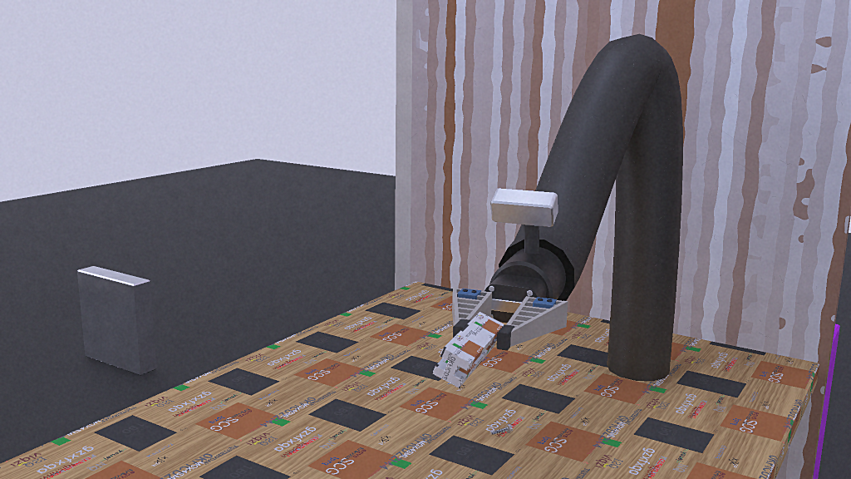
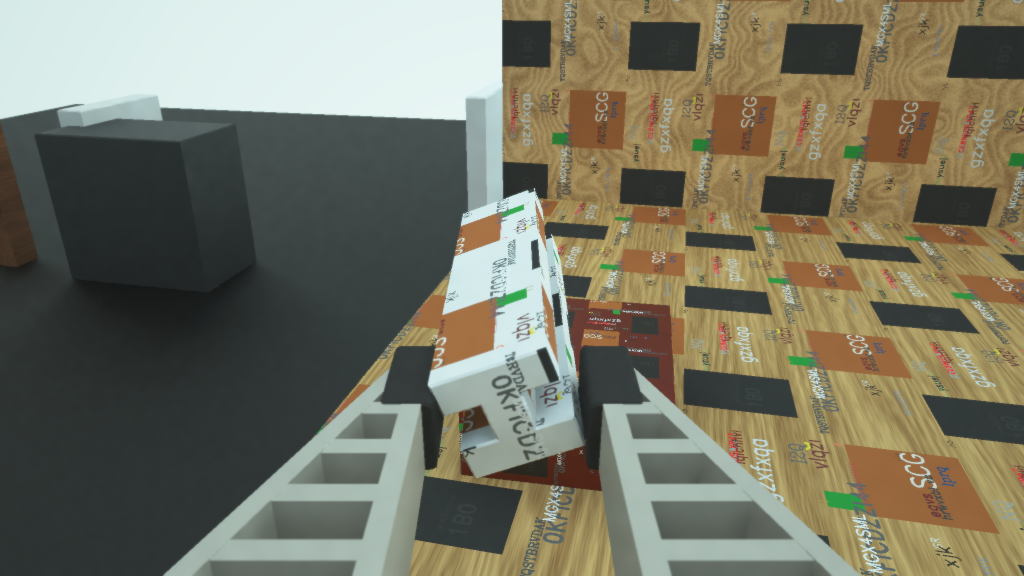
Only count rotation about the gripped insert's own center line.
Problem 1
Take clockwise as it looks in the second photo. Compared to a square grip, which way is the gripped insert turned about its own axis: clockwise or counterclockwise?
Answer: counterclockwise
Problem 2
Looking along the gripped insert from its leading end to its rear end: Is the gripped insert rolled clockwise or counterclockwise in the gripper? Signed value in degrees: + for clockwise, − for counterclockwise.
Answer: 21
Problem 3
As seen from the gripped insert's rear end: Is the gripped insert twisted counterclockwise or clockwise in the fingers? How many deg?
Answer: 21° counterclockwise
